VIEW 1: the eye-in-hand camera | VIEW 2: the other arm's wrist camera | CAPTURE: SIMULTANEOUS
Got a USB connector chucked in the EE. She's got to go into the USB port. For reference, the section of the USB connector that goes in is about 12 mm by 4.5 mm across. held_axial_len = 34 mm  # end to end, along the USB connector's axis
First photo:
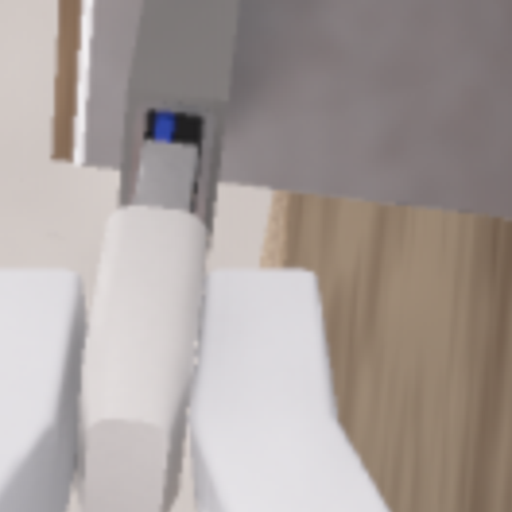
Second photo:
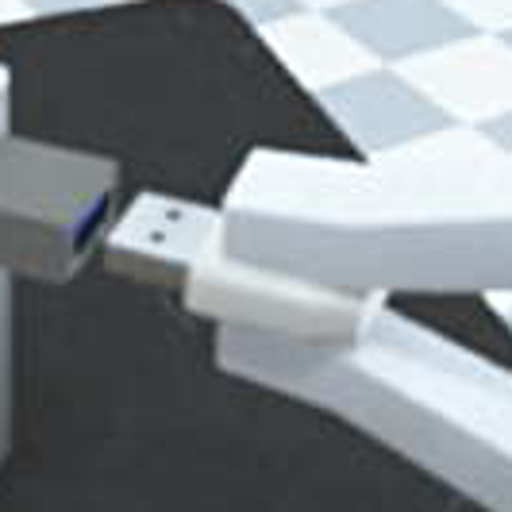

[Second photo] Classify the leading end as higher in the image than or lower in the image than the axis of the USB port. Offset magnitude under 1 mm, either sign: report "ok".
ok
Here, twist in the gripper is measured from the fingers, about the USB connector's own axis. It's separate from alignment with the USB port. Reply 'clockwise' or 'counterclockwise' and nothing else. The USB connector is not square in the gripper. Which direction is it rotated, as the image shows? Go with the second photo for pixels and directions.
clockwise
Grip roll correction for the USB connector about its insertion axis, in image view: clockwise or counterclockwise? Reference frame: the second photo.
counterclockwise
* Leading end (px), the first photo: [165, 199]
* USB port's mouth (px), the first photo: [170, 171]
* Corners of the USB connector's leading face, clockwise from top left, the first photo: [144, 137], [198, 144], [186, 258], [134, 252]
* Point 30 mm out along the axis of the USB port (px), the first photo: [135, 407]
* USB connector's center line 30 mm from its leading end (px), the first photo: [129, 447]
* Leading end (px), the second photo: [122, 231]
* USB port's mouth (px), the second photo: [91, 223]
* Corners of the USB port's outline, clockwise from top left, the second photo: [111, 181], [109, 216], [70, 266], [71, 232]
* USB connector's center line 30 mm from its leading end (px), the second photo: [348, 290]
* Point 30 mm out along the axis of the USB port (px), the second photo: [314, 281]
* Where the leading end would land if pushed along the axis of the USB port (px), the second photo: [91, 223]
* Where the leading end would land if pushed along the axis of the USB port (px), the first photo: [170, 169]
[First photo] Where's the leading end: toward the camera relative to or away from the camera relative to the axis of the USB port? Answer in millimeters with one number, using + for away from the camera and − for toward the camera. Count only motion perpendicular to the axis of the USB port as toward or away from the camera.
0
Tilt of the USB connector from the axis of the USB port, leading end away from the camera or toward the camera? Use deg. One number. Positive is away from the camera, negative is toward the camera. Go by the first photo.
0
